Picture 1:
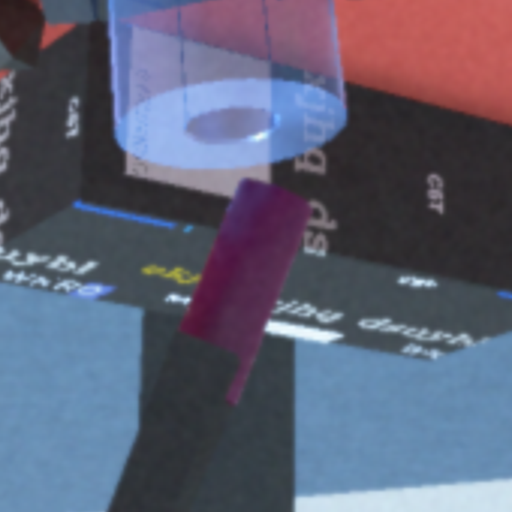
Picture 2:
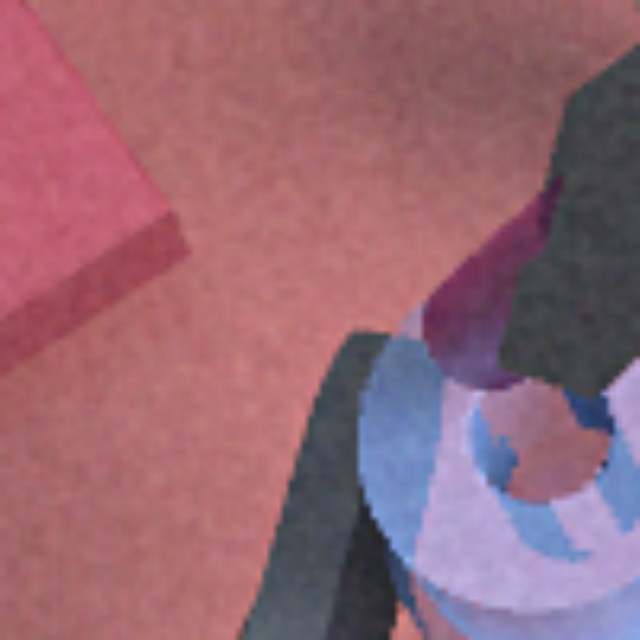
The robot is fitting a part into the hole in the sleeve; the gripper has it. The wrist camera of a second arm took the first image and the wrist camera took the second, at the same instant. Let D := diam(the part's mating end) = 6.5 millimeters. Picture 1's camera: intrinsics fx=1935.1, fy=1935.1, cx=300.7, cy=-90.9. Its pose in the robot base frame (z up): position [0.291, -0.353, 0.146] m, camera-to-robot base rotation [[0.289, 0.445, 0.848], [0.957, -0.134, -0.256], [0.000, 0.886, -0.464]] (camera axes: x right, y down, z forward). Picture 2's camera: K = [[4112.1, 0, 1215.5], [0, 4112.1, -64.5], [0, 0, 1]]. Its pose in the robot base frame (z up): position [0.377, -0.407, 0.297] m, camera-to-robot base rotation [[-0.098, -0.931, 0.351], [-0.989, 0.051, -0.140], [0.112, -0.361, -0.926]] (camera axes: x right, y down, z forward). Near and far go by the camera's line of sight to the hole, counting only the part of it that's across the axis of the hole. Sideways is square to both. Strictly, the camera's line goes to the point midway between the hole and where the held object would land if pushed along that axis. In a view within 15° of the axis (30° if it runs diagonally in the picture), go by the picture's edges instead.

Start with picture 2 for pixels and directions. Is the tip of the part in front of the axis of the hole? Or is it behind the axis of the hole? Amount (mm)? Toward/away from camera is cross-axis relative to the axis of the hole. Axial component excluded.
Behind, 4.5 mm

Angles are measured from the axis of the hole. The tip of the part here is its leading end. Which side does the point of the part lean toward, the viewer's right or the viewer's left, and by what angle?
The viewer's left, 26°
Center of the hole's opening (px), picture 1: [231, 126]
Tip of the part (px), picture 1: [277, 193]
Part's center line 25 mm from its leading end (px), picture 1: [157, 490]
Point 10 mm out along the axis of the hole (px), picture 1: [241, 244]
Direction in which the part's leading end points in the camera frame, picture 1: [0.37, -0.88, 0.31]
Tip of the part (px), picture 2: [481, 332]
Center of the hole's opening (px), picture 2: [540, 430]
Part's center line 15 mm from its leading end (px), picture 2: [589, 239]
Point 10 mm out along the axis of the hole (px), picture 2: [512, 377]
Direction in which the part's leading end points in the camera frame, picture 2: [-0.49, 0.37, 0.79]
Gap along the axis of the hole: 4.9 mm
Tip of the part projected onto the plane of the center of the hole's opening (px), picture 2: [495, 358]
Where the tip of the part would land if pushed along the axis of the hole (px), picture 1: [271, 137]
